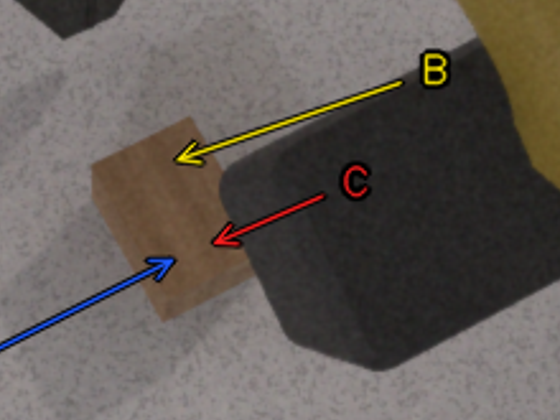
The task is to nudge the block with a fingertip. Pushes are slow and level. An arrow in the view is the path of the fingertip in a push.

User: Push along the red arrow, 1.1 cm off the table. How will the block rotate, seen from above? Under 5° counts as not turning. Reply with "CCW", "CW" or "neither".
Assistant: CW
